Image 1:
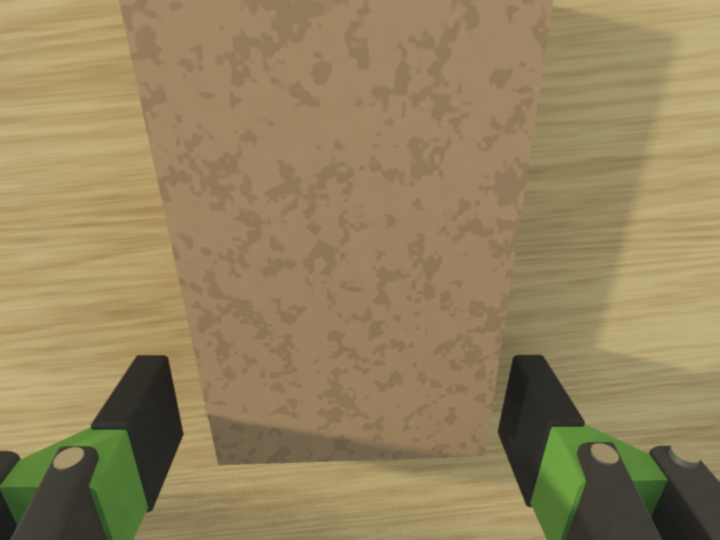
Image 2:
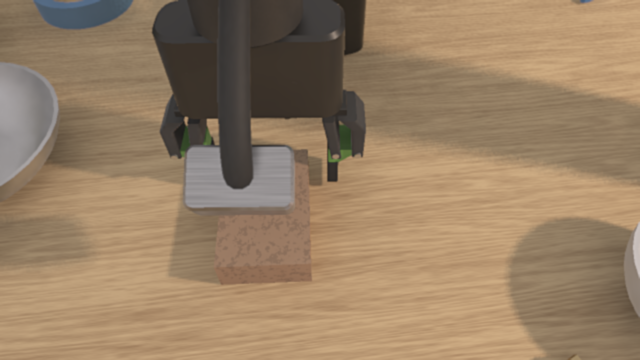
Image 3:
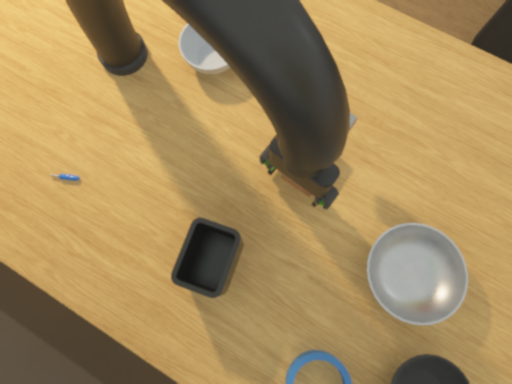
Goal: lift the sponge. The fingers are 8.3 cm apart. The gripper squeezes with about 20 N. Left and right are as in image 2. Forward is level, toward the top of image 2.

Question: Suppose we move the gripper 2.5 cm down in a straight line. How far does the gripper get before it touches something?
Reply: About 0.9 cm
